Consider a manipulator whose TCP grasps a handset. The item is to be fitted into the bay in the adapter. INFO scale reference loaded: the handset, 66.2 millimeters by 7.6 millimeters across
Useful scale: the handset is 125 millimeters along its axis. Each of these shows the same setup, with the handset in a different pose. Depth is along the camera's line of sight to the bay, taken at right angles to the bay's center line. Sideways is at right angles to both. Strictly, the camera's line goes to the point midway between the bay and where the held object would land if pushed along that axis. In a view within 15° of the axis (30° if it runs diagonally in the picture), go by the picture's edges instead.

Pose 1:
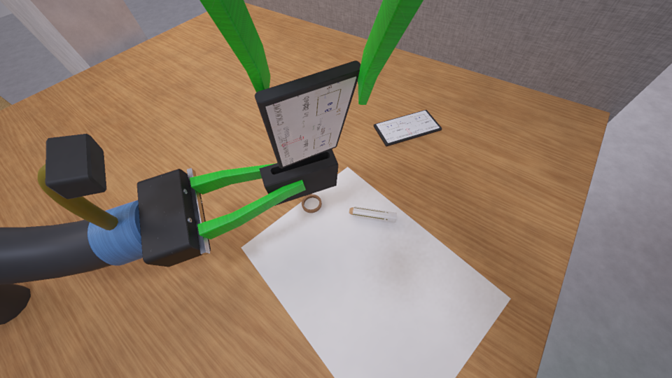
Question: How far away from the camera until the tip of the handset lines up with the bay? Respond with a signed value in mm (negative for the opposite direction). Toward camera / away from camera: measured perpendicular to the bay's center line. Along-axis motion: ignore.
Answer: -1

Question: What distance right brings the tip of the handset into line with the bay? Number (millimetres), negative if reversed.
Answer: -9

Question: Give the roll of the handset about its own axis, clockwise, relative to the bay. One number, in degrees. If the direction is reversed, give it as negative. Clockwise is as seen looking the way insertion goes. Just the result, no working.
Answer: -5

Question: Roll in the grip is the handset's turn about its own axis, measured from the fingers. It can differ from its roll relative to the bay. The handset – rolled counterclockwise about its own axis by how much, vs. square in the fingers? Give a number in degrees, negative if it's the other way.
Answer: +25

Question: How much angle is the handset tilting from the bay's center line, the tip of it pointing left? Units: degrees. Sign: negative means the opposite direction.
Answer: +3

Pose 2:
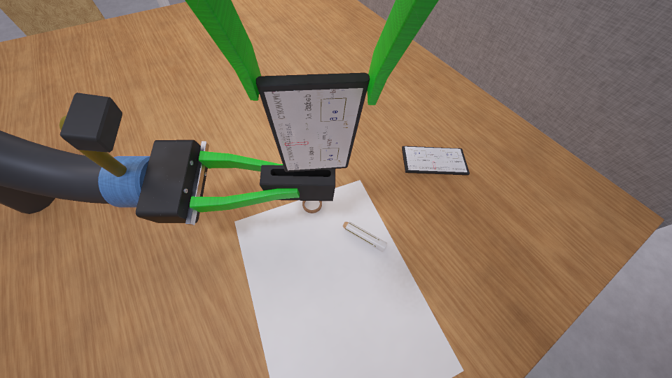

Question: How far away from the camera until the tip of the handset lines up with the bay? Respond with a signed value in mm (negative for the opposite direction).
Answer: +4

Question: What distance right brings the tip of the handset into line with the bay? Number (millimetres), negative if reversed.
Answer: -17

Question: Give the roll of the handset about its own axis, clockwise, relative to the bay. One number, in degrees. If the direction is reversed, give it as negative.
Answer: -6

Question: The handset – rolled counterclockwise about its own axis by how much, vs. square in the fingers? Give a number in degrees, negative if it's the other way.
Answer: +6

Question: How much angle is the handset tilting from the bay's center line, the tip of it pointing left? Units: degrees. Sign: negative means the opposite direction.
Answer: 0

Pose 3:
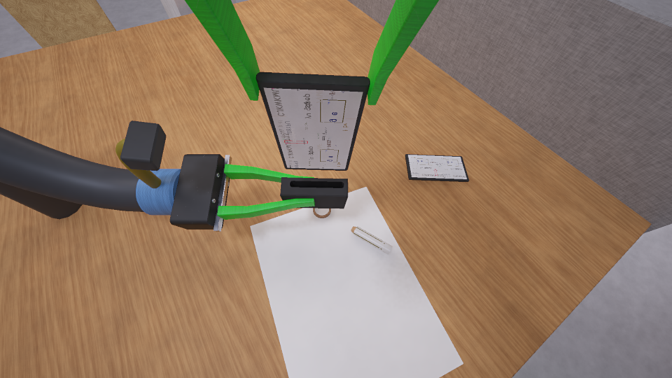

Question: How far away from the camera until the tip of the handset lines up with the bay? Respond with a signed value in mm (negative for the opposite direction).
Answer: 0

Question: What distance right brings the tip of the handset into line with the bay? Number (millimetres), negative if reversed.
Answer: 0

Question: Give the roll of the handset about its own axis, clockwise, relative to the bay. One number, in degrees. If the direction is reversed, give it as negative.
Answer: 0

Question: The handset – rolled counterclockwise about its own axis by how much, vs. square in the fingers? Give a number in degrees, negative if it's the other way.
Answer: 0

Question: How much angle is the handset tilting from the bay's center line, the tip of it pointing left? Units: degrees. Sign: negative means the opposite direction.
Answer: 0

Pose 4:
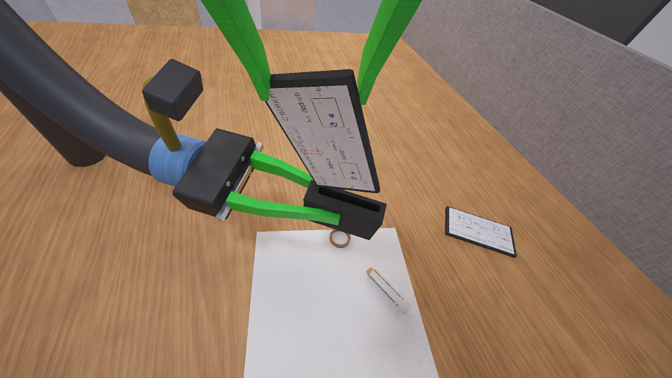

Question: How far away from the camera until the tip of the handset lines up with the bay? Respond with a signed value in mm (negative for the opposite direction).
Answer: -5

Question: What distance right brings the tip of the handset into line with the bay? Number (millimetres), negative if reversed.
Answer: +6

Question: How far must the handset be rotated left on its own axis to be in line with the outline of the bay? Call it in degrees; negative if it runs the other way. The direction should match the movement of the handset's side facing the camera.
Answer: +1

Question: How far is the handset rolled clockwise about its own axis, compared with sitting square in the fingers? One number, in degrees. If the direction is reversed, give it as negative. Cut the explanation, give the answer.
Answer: +17

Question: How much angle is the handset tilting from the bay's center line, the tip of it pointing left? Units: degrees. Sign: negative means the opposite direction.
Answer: -21

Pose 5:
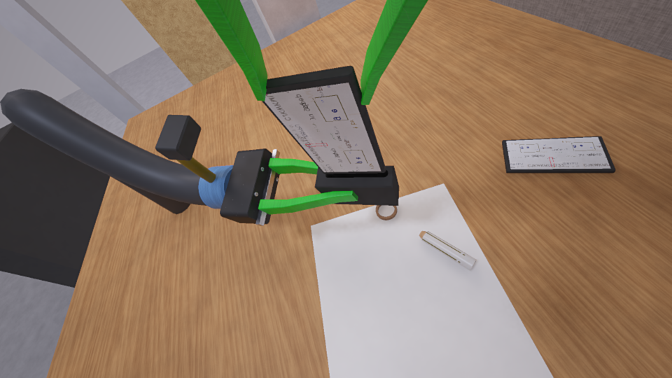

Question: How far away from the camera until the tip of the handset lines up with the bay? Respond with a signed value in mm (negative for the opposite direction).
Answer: 0

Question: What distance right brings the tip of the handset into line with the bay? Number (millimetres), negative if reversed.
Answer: 0

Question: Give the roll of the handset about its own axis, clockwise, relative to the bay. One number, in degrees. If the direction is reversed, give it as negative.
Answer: 0

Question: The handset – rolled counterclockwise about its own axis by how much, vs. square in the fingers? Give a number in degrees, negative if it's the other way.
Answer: -8

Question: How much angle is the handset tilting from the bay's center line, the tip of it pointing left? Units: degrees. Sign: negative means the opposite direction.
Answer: 0

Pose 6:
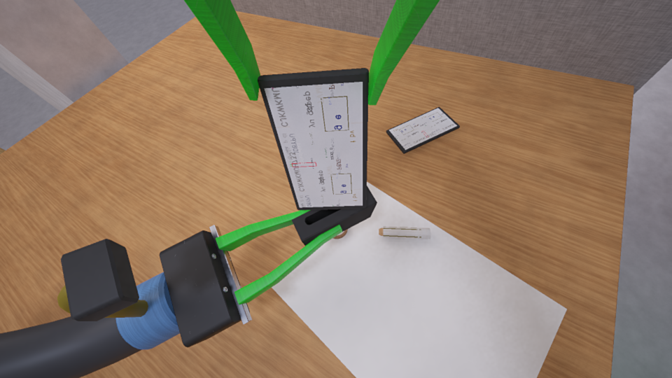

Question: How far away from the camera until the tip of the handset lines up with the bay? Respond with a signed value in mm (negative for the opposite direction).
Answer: +2

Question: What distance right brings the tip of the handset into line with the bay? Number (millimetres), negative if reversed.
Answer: +5

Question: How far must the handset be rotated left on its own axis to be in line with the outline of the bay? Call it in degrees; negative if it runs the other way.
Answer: -28

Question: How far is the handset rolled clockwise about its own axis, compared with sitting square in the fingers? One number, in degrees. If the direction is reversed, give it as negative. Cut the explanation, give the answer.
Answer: +2

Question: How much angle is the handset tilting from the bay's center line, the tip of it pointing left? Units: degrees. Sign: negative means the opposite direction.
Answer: -3

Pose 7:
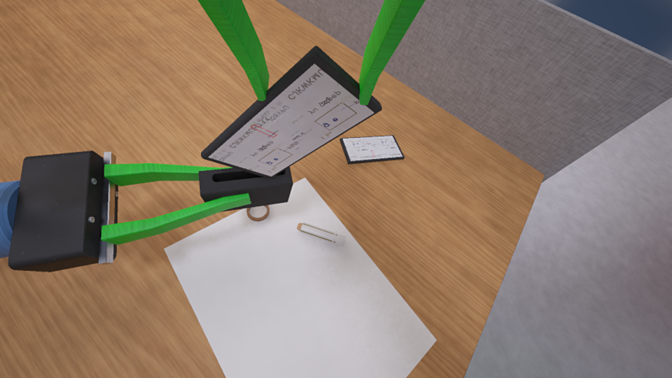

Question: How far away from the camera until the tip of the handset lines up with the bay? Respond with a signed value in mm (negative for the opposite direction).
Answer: +1

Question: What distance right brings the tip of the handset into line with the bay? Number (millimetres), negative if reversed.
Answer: +8

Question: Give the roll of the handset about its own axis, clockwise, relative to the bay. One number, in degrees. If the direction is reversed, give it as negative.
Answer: +7

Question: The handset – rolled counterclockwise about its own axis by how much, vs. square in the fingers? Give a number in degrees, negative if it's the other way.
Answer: +11

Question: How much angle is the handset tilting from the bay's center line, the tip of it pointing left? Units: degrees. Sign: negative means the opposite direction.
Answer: +35

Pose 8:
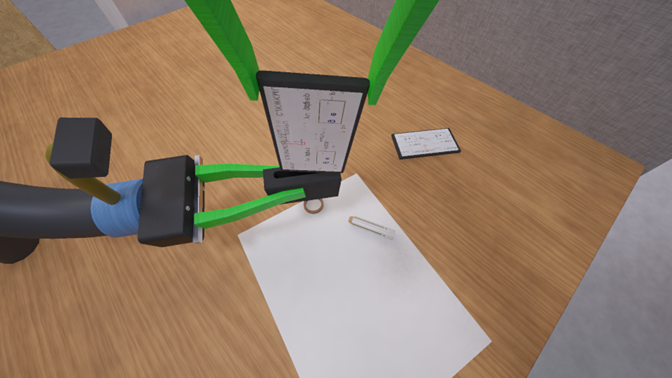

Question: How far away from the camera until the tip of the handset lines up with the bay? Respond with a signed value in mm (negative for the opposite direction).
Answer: +4

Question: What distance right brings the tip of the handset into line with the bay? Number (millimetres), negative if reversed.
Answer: -8

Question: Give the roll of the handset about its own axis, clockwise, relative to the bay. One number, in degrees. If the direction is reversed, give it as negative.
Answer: +9

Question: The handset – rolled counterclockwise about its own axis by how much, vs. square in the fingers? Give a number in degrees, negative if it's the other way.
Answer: 0

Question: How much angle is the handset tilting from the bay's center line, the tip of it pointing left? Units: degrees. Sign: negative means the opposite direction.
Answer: +2
